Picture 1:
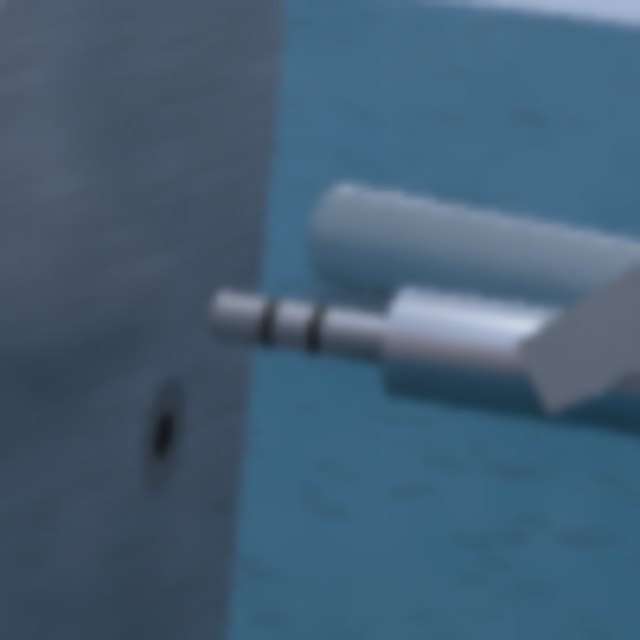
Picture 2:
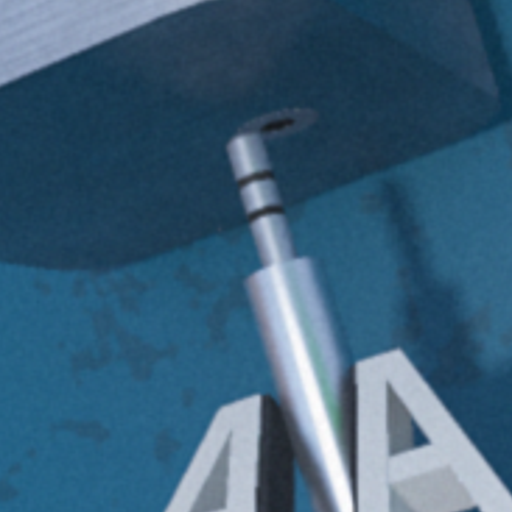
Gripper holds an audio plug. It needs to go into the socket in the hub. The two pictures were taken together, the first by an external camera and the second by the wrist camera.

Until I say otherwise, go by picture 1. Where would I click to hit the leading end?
[212, 314]

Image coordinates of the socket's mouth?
[163, 435]

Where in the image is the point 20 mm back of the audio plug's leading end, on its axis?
[479, 355]

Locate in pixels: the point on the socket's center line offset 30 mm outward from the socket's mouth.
[558, 503]

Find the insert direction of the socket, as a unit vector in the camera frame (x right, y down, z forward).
[-0.92, -0.18, 0.35]

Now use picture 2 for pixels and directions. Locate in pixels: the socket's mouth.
[277, 125]

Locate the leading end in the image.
[242, 137]

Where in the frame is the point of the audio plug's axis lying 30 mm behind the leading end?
[332, 432]

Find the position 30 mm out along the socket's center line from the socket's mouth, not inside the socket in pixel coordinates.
[355, 406]

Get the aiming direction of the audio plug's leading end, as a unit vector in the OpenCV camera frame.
[-0.30, -0.93, 0.23]

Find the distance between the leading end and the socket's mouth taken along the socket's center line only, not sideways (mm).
3.0 mm

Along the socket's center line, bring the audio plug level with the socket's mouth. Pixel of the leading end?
[235, 109]

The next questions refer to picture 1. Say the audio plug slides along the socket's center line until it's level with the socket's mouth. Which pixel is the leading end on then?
[174, 308]

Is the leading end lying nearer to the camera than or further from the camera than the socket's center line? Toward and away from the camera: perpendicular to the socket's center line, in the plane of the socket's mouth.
Nearer

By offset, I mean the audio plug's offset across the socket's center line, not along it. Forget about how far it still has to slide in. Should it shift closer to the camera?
No

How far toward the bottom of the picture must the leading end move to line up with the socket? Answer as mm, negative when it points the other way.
9.2

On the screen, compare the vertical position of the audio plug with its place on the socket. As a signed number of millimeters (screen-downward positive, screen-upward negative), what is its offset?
-9.2 mm

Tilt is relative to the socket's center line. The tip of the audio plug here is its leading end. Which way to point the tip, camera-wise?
Away from the camera.

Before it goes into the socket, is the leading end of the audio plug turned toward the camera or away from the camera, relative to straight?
toward

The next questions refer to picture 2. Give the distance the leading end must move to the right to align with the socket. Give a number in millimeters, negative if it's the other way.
3.6

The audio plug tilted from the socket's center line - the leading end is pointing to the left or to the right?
Left
